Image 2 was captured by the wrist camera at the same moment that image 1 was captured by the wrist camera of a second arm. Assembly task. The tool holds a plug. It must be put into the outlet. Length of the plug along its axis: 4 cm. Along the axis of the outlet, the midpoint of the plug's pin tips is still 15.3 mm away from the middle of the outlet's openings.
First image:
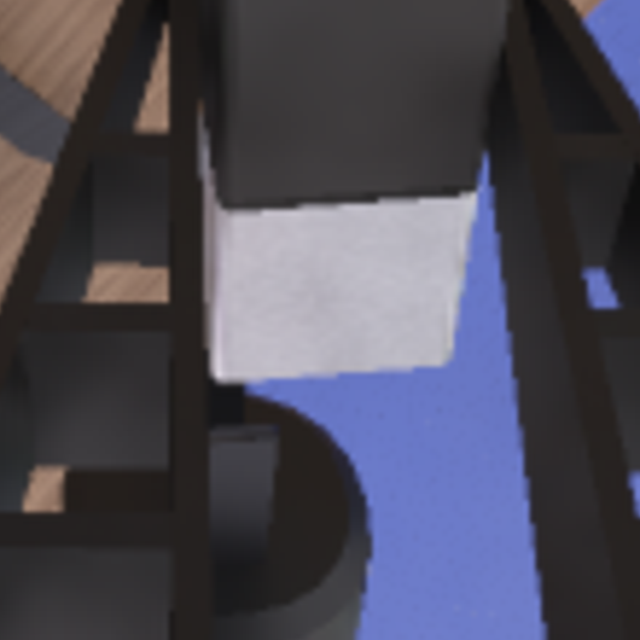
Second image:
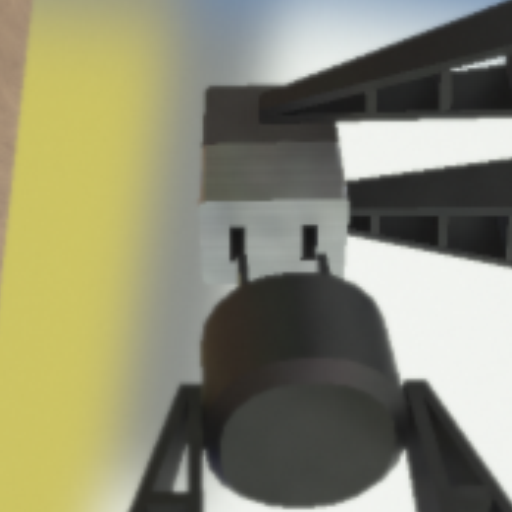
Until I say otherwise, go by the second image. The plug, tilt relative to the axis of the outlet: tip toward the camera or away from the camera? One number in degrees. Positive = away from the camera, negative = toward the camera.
2
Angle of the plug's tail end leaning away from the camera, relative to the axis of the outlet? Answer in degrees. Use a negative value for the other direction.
-2
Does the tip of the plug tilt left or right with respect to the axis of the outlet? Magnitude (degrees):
3 deg left
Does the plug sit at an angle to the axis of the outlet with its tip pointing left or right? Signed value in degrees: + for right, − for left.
-3
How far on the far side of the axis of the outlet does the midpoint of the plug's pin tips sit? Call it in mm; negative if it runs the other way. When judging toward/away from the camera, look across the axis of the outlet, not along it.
-6.1
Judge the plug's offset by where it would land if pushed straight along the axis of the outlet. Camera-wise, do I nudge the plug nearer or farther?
farther
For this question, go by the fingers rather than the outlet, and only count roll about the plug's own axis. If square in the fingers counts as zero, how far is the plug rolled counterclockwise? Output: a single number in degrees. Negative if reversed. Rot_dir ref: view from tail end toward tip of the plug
0
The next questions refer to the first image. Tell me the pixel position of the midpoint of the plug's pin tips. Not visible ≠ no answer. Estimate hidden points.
(226, 368)
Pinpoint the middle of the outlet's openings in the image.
(306, 236)
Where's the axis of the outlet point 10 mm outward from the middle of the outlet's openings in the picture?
(300, 315)
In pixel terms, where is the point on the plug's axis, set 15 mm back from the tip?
(217, 478)
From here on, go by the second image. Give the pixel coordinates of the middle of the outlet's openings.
(273, 243)
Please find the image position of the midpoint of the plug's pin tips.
(281, 268)
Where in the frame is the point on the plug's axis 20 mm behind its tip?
(292, 348)
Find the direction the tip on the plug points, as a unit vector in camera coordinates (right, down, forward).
[-0.02, -0.64, 0.77]
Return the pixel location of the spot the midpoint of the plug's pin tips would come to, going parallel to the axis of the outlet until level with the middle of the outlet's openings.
(278, 214)
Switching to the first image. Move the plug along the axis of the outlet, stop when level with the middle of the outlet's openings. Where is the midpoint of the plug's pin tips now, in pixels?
(230, 249)
